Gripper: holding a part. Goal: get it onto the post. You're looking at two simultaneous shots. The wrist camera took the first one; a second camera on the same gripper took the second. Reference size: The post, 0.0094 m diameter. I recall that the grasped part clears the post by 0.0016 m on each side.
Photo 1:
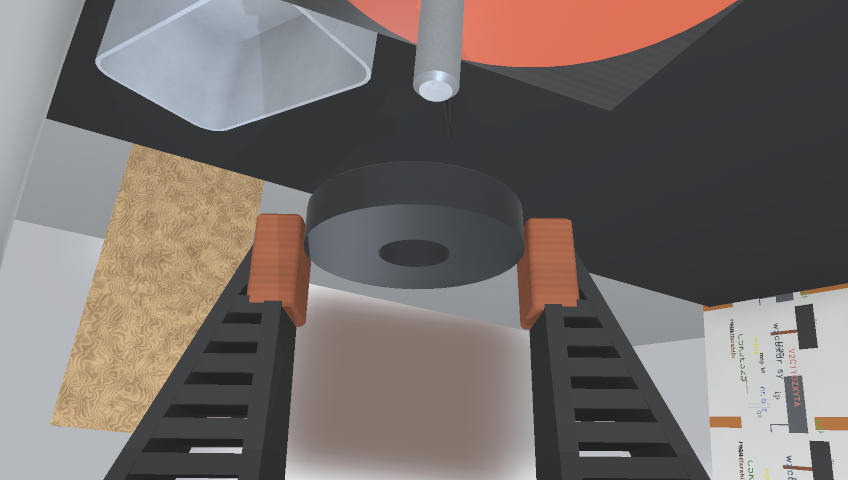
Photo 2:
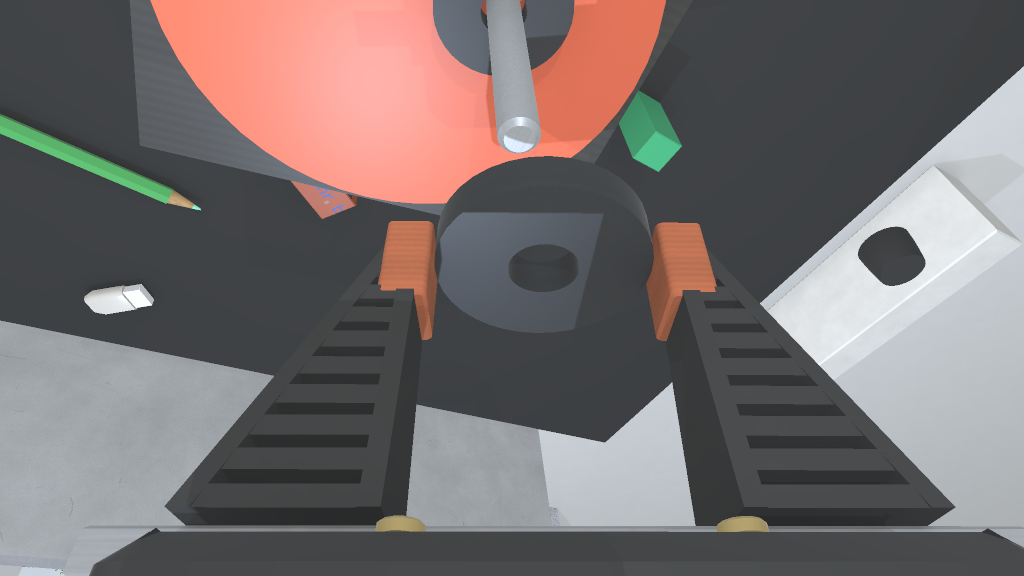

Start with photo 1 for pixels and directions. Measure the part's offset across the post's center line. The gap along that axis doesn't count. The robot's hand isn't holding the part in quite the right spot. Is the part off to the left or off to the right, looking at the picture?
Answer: It's off to the left.

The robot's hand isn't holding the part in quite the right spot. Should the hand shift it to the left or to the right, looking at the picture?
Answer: It should shift it to the right.

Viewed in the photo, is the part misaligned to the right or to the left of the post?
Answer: Left

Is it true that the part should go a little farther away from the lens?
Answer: Yes

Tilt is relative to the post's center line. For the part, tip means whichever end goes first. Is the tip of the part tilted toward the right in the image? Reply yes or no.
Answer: no
